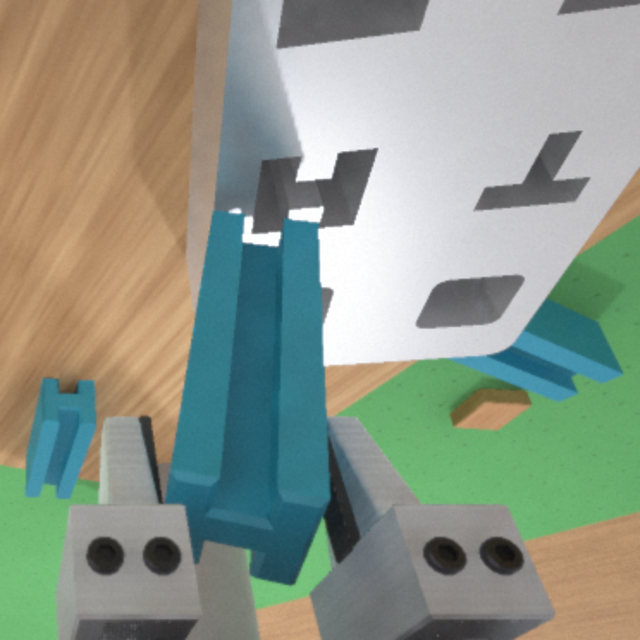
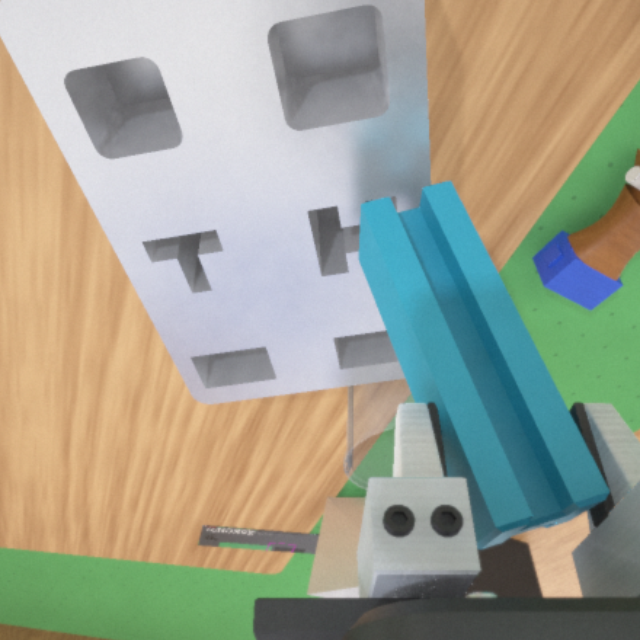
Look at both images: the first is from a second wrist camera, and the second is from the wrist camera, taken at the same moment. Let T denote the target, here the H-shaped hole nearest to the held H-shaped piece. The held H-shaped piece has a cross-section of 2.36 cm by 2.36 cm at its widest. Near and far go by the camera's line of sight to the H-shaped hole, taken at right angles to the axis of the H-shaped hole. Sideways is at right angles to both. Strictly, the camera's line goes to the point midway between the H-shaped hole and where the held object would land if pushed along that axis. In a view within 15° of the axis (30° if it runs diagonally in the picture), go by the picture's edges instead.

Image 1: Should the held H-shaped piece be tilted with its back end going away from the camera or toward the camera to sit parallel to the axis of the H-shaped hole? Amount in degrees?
away, 19°
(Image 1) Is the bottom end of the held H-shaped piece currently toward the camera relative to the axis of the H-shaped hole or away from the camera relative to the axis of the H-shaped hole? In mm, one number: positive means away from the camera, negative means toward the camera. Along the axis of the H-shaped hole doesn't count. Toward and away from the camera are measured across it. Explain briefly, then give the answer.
Image 1: tip at (255, 256), H-shaped hole at (310, 194)
Image 2: tip at (400, 219), H-shaped hole at (356, 238)
Let g be the gap along the axis, d the offset away from image 1's camera, and s the offset to the right in image 1
s ≈ -14.9 mm
In image 1 it looks 10.2 mm out along the axis: 0.74 g + 0.67 d + 0.04 s = 10.2
In image 2 it looks -3.5 mm out along the axis: 0.62 g - 0.75 d + 0.23 s = -3.5
Solving: g = 8.3 mm, d = 7.0 mm
Answer: 7.0
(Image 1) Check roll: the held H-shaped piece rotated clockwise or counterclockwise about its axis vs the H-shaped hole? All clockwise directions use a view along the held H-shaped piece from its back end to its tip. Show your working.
Across its tip, its midline runs from (210, 250) to (301, 261)
Matched to the H-shaped hole, that would run from (210, 254) to (302, 258)
So it's rolled about 5° clockwise
Answer: clockwise
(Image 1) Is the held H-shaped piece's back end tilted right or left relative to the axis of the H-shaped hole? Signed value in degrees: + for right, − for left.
-7
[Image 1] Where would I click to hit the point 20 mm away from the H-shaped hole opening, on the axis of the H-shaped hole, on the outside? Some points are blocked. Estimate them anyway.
(327, 259)
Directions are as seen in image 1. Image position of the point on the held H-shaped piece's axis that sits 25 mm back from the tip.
(251, 317)
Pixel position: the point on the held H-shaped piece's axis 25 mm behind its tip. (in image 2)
(435, 296)
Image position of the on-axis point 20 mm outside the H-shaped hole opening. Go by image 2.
(362, 285)
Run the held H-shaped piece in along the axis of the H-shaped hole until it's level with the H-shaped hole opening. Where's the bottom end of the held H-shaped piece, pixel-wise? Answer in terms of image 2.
(396, 200)
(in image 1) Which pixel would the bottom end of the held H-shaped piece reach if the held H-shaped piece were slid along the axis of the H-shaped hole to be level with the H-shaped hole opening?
(250, 230)
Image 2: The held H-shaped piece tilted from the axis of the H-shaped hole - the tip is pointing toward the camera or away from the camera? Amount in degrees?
toward, 17°
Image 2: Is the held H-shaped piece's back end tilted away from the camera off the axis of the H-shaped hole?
yes
